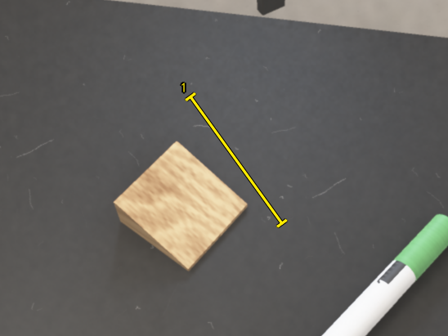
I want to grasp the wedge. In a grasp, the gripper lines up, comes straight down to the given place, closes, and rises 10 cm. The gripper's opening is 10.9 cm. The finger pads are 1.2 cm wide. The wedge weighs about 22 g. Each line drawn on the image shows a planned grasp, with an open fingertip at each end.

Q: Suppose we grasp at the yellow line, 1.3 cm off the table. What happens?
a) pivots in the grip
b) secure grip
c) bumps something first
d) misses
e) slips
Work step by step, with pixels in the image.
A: Open fingertips: (190, 96) and (281, 223)
Way in: clear.
Between the pads: nothing. They close 1.2 cm to the side of it.
Answer: d
